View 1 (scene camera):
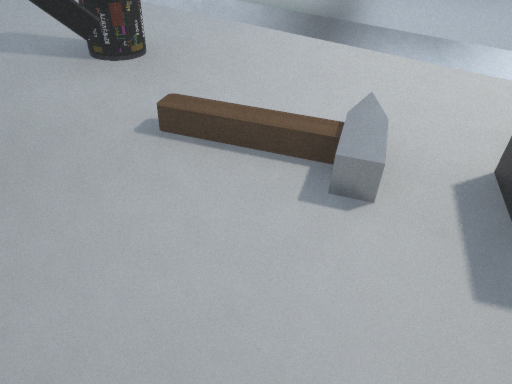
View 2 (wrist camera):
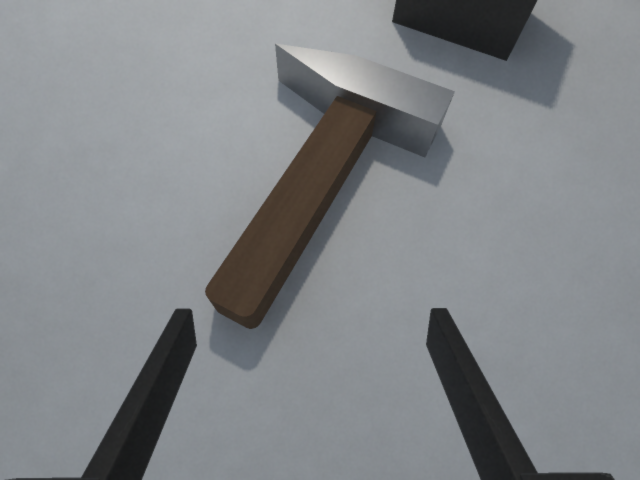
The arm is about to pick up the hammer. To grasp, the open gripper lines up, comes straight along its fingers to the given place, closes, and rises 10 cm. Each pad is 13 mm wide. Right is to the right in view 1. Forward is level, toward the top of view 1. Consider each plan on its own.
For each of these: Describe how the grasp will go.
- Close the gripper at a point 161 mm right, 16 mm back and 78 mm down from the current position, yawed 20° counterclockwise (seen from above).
A finger hits the hammer on the way in.
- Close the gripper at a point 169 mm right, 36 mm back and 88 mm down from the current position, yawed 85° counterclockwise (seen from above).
A finger hits the table on the way in.
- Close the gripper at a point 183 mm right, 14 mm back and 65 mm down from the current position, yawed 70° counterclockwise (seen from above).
It's held firmly, and lifts cleanly.
